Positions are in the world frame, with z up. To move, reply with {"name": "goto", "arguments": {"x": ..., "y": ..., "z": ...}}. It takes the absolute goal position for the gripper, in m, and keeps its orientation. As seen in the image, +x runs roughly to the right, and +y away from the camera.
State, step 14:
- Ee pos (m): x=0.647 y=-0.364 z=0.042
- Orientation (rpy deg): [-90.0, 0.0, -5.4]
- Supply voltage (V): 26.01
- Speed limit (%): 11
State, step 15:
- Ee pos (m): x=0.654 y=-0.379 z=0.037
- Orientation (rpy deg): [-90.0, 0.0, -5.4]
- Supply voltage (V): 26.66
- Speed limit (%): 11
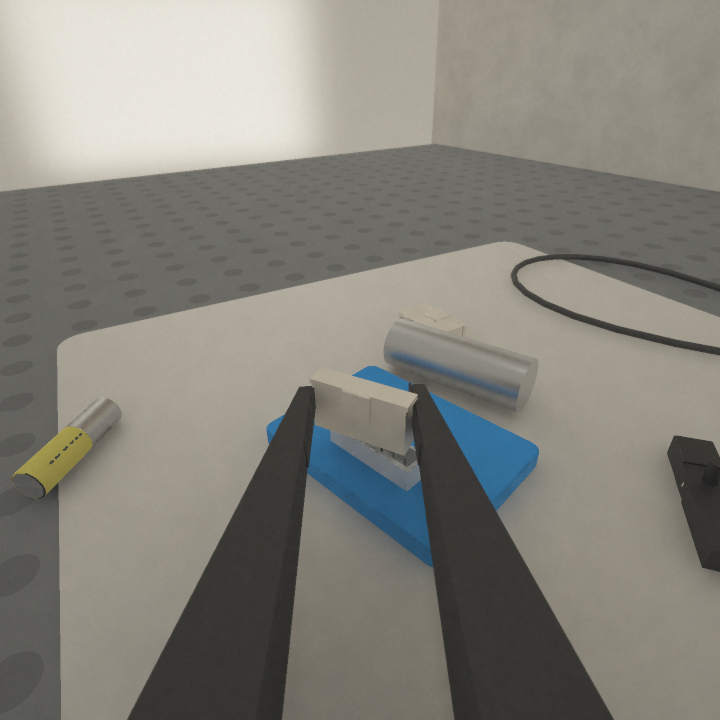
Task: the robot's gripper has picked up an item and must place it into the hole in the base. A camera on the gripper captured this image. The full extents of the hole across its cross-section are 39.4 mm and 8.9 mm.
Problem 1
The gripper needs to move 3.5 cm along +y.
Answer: {"name": "goto", "arguments": {"x": 0.654, "y": -0.344, "z": 0.037}}
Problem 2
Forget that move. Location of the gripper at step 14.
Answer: x=0.647 y=-0.364 z=0.042
